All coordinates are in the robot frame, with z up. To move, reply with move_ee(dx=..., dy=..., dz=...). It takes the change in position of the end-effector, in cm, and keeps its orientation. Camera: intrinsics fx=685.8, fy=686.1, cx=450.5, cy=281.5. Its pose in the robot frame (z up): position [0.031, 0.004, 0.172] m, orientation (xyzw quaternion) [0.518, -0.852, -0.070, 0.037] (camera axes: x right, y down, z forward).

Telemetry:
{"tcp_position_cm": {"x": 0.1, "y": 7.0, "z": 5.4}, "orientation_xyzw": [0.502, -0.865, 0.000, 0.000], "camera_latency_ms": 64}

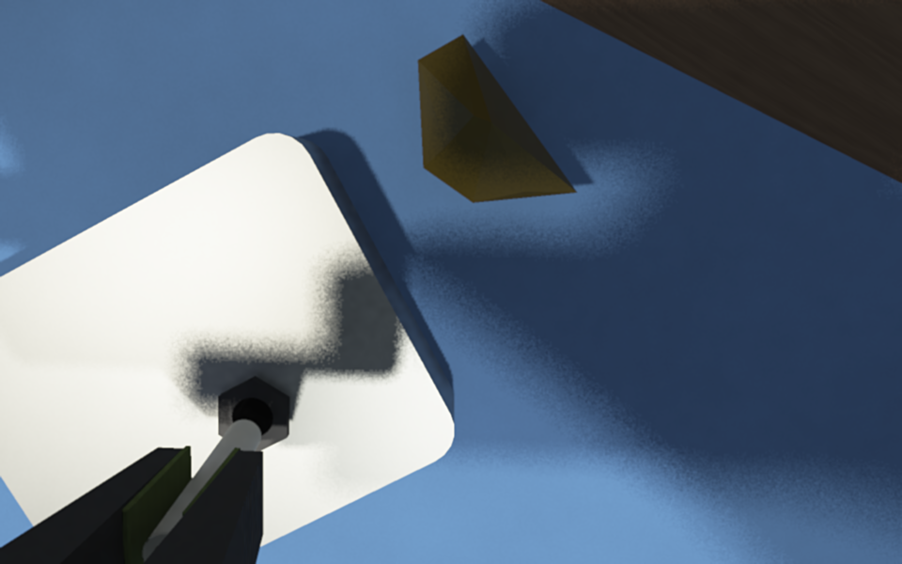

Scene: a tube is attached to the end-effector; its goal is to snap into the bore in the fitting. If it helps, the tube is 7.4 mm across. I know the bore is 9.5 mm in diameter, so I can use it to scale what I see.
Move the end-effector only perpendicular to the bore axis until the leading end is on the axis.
move_ee(dx=0.2, dy=-0.1, dz=0.0)
